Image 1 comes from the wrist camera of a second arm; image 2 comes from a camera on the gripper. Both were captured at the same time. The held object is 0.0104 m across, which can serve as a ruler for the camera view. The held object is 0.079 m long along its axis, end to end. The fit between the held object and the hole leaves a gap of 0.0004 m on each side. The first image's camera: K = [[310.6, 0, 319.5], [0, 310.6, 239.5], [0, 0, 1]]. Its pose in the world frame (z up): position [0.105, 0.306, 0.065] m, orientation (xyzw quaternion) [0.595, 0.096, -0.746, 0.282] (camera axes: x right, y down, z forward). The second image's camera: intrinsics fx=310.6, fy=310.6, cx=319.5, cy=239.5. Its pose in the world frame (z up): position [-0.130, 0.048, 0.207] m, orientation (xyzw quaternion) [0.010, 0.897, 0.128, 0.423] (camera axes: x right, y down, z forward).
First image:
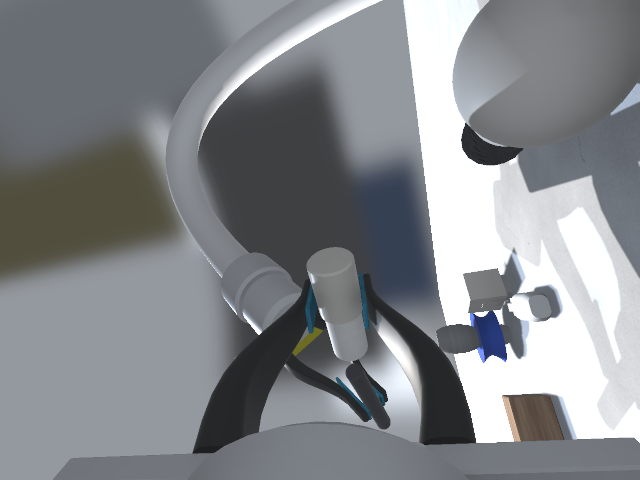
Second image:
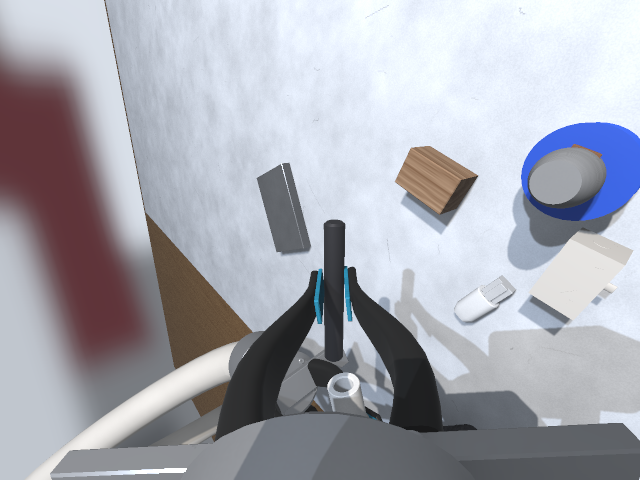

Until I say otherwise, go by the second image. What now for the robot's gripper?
Swing the held object's rear end 11° to the left and 3° away from the viewer, pivoting on its tip. Move the held object 2 mm to the right and 1 mm toward the viewer. Then guide it straight in.
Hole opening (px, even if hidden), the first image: [350, 346]
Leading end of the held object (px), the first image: [353, 370]
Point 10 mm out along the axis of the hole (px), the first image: [353, 358]
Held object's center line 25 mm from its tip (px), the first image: [364, 389]
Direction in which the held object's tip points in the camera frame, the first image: [-0.34, -0.73, -0.60]
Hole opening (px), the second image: [343, 383]
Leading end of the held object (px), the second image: [333, 357]
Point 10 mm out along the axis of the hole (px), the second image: [340, 369]
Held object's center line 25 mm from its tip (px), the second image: [333, 318]
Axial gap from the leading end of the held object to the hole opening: 19 mm
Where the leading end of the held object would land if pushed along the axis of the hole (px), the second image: [339, 383]
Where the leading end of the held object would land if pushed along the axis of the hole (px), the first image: [348, 349]

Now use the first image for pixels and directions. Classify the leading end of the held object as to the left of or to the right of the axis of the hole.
Left

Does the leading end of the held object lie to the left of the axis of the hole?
Yes

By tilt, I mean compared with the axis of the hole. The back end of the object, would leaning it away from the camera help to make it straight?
No

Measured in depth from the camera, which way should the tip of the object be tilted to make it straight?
Away from the camera
